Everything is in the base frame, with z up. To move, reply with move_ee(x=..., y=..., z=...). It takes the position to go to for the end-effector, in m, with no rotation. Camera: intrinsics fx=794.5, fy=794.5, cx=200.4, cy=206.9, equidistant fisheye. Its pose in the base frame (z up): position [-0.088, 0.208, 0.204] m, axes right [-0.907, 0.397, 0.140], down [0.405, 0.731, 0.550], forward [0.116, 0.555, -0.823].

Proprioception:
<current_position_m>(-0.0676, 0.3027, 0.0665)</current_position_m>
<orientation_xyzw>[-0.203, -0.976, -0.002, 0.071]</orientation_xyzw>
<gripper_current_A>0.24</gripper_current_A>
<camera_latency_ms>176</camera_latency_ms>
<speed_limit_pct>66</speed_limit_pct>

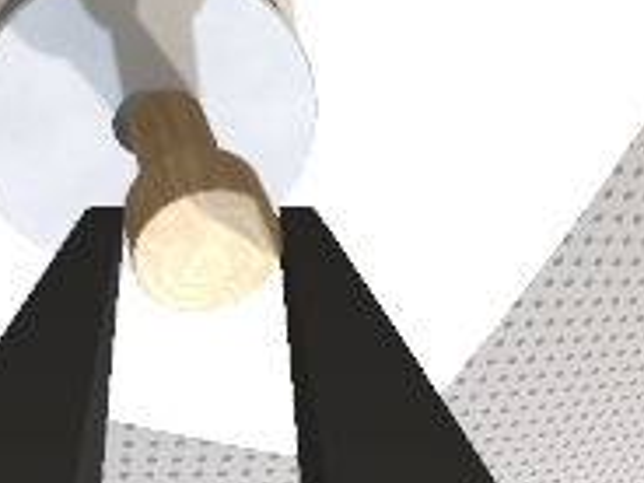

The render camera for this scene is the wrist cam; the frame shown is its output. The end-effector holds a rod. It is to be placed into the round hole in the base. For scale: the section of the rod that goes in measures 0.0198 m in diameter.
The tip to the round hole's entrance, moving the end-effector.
move_ee(x=-0.0632, y=0.3024, z=0.0626)
